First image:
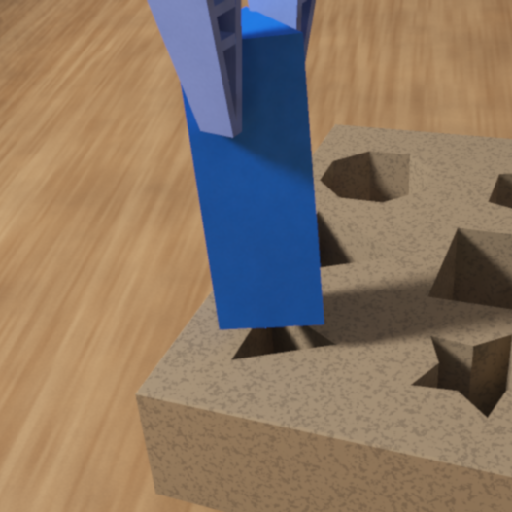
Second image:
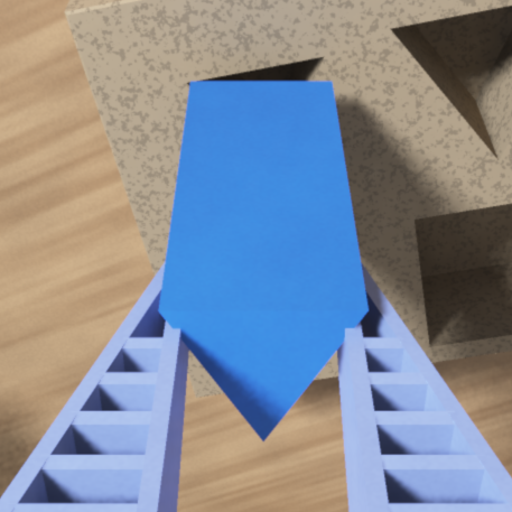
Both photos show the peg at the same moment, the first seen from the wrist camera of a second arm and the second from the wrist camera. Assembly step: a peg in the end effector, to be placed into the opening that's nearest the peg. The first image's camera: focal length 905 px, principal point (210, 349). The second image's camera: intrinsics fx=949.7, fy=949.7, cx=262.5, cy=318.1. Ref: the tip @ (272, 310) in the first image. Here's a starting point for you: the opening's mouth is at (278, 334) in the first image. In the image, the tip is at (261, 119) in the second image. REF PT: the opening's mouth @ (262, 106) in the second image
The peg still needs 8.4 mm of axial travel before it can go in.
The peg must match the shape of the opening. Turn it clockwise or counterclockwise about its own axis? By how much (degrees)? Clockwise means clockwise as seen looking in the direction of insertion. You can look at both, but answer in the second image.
Counterclockwise, 11°
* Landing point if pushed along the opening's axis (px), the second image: (261, 101)
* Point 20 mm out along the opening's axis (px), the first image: (274, 276)
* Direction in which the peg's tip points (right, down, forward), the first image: [0.13, 0.80, 0.59]

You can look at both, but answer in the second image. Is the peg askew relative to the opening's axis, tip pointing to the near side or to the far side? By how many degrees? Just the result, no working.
Far side, 2°

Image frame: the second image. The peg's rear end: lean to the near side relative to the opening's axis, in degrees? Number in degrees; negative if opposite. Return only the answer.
+2
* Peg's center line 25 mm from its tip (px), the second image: (261, 175)
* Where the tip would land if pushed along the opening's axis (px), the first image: (274, 333)
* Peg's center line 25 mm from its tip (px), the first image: (264, 233)

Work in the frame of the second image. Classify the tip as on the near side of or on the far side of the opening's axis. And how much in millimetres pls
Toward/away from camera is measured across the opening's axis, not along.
Near side, 1 mm
